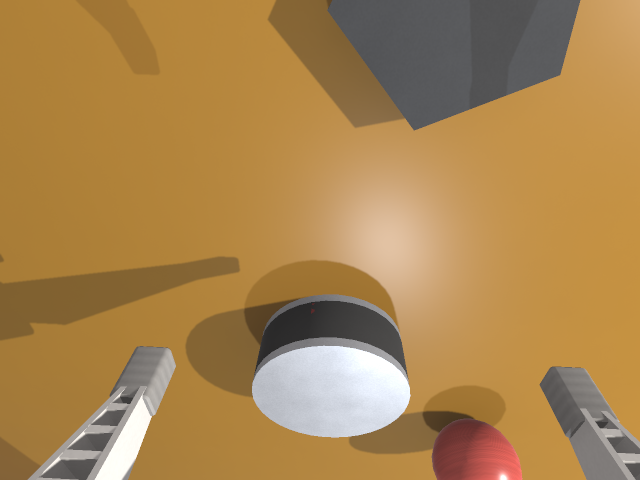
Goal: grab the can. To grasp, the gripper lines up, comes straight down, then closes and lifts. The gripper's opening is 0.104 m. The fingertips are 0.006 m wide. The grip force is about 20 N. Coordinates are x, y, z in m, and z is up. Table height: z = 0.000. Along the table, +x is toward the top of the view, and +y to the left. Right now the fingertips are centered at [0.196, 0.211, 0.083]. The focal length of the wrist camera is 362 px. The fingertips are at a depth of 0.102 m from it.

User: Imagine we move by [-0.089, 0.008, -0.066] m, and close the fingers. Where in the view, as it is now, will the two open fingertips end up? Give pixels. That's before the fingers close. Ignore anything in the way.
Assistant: [238, 359] and [419, 368]

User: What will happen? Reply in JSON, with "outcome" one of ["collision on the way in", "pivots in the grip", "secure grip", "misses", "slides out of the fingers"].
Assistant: {"outcome": "secure grip"}
